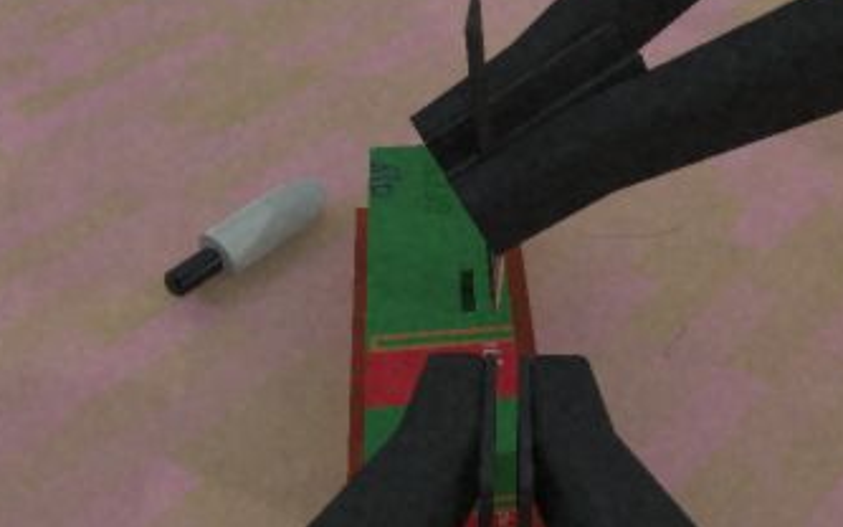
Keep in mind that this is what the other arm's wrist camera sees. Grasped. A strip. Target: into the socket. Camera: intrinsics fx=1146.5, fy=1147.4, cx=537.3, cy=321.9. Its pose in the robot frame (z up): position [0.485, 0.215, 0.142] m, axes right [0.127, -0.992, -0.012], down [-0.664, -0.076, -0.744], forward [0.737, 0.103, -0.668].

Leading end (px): [498, 290]
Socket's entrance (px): [467, 289]
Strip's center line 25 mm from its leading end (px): [487, 181]
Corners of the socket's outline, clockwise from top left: [459, 269], [472, 268], [476, 310], [462, 311]
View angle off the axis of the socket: 50 degrees
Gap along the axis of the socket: 4 mm
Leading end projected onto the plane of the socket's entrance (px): [498, 309]

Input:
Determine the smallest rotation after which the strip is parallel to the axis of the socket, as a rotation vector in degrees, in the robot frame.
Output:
[-1, 12, 0]

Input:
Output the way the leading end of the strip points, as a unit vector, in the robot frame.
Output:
[0.21, 0.01, -0.98]

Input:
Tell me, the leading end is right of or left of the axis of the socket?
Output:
Right

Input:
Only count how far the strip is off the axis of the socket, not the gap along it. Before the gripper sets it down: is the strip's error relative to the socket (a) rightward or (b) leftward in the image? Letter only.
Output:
a

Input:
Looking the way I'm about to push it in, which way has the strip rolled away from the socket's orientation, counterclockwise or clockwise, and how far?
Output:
Clockwise, 11°.

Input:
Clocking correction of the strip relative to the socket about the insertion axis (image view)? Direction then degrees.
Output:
CCW 11 deg

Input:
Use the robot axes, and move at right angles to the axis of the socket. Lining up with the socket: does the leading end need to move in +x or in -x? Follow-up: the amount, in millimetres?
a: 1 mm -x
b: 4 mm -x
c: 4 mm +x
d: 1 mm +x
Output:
c

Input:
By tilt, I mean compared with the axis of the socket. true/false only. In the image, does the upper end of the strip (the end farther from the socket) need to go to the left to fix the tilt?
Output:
false

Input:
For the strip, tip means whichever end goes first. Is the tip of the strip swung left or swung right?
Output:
It's swung right.

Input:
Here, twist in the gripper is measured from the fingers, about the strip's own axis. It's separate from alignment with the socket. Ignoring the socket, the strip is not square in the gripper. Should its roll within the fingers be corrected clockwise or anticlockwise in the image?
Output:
Anticlockwise

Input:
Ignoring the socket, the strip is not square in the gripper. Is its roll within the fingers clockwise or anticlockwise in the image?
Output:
Clockwise

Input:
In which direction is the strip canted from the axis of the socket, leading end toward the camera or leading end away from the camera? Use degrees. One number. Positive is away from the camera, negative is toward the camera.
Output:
12

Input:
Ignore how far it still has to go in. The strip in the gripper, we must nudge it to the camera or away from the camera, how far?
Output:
Away from the camera, 5 mm.

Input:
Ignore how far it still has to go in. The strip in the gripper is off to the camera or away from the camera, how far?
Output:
To the camera, 5 mm.
